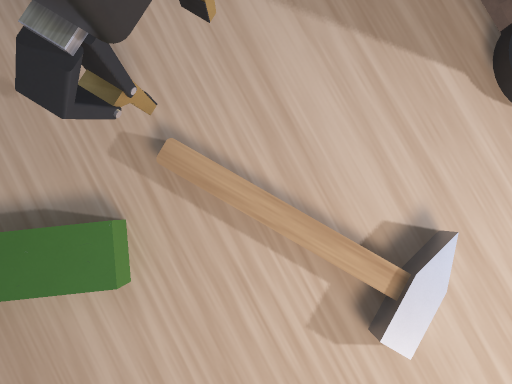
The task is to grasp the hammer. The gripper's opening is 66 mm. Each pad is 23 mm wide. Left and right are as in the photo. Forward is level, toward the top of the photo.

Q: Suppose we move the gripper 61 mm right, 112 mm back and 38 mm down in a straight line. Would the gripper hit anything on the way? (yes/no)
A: no
